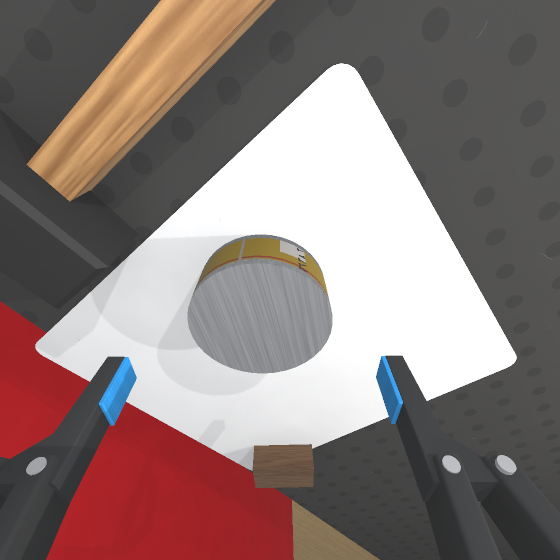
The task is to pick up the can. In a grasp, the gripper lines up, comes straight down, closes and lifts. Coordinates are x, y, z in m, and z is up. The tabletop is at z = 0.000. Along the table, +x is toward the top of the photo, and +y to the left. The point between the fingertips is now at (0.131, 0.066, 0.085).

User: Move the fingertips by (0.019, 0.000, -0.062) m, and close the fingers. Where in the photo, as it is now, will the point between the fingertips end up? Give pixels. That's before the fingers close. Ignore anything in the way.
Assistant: (262, 254)

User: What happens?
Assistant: It slips out as the fingers close.
